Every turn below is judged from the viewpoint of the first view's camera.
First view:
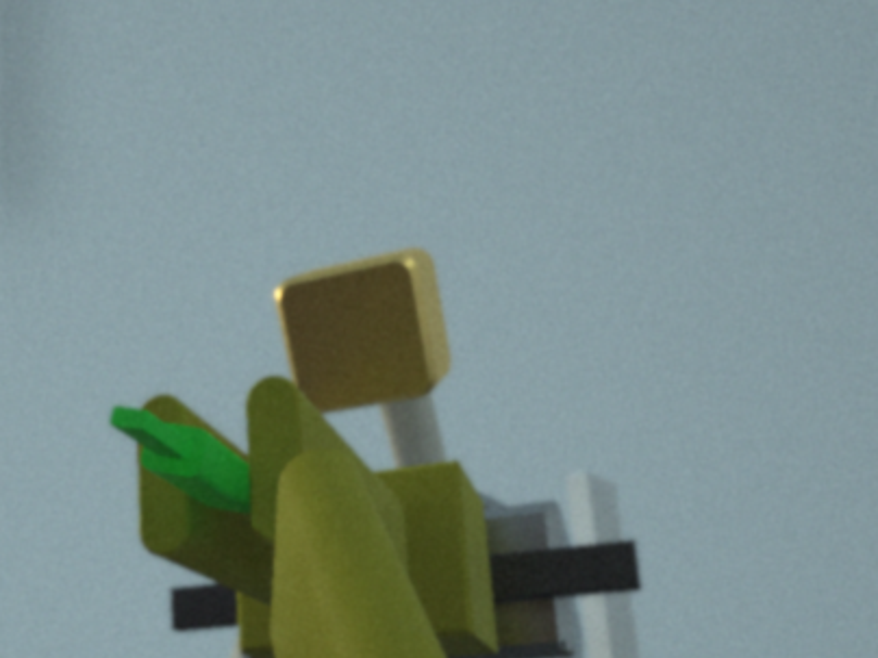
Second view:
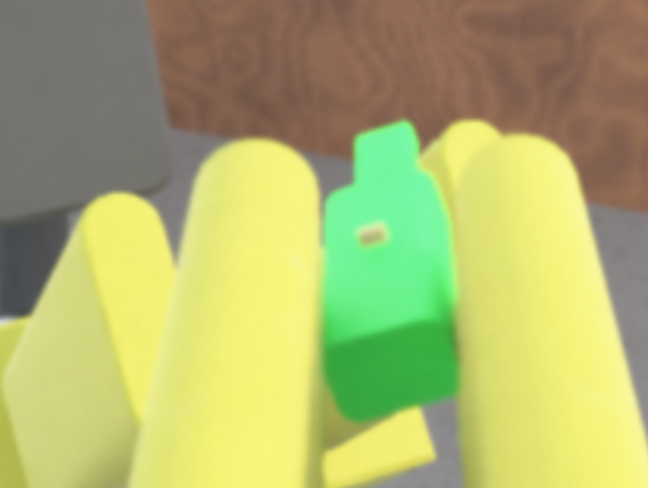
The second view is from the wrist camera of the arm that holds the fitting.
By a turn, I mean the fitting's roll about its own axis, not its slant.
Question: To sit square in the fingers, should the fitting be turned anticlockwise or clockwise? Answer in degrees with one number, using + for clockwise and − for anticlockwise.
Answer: -17.3
